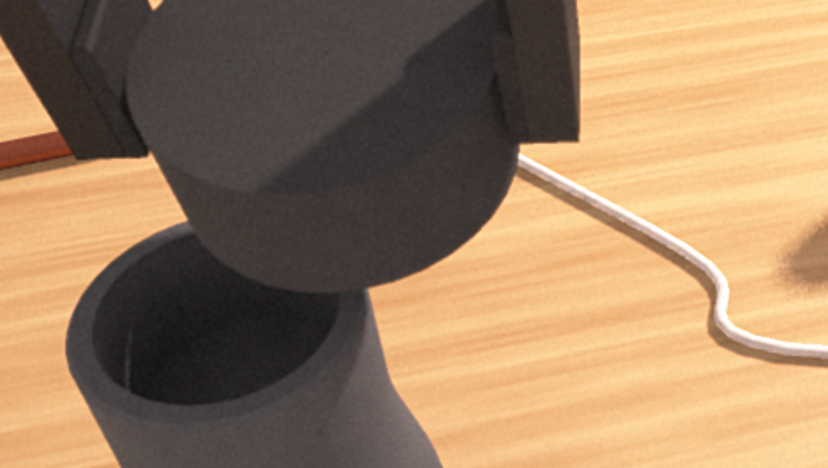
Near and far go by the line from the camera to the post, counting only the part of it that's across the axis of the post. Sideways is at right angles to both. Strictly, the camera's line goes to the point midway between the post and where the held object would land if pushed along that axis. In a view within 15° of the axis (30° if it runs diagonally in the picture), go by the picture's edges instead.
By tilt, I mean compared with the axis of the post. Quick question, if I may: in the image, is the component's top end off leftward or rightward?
It is off 5° leftward.

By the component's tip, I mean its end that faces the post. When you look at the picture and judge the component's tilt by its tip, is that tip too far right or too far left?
The tip is too far right.

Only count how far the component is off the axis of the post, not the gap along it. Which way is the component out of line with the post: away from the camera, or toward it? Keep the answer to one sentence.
It is out of line away from the camera.

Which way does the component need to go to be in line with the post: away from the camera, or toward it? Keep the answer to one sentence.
It needs to go toward the camera.

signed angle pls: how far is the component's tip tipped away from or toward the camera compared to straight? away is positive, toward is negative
+7°

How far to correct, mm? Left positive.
20 mm
